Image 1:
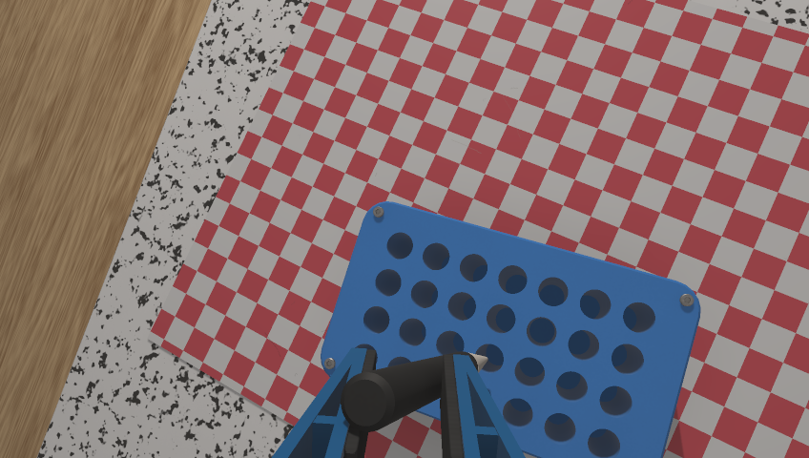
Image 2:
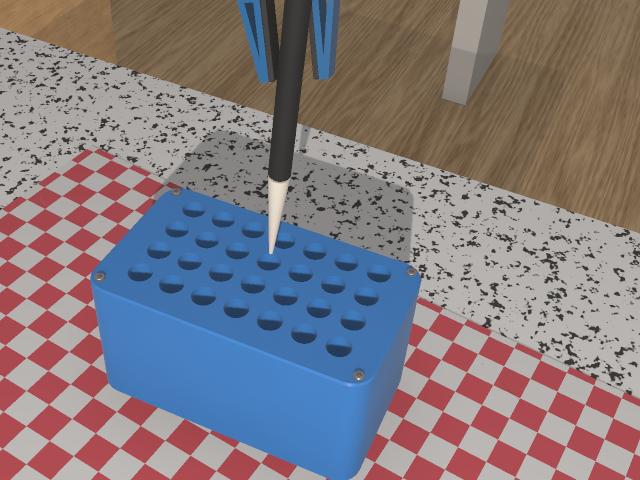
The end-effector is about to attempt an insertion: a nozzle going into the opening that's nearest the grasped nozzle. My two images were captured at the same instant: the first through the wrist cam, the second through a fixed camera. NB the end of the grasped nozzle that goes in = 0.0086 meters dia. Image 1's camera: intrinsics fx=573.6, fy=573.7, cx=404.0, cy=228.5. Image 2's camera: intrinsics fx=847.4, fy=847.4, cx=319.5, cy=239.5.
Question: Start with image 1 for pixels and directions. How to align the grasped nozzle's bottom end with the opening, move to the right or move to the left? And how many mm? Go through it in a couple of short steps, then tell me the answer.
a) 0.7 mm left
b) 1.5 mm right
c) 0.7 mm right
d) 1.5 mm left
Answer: Tip at (485, 359), opening at (489, 358)
Gap along the axis ≈ 5.6 mm
Pushed straight in, it lands at (487, 358)
Its miss has a component of 2.1 px to the left
Scale that way ≈ 2.84 px/mm
Offset = 2.1 / 2.84 = 0.7 mm
Answer: c
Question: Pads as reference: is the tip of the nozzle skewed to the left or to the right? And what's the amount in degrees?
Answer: 16 deg right
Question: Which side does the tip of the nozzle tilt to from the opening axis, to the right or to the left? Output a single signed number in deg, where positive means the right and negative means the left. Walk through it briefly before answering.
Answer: Tip at (485, 359)
50 mm back along its center line: (456, 369)
If it were straight, that would be at (466, 370)
The difference has a component of 10.3 px to the left
At about 3.8 px/mm, that's 10.3 / 3.8 = 2.7 mm
Its rear end leans asin(2.7 / 50) = 3° that way, so its tip points to the right
Answer: +3
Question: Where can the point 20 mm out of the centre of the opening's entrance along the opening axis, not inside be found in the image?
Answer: (483, 362)
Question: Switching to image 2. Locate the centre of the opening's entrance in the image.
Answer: (268, 261)
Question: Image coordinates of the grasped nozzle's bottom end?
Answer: (270, 252)
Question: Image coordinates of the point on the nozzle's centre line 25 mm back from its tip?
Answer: (275, 207)
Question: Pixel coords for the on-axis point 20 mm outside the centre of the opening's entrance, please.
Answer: (270, 226)
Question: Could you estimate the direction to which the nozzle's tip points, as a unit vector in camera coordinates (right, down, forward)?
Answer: [-0.12, 0.72, 0.68]
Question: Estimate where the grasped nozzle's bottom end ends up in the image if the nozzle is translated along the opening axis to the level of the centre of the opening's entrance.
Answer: (270, 262)
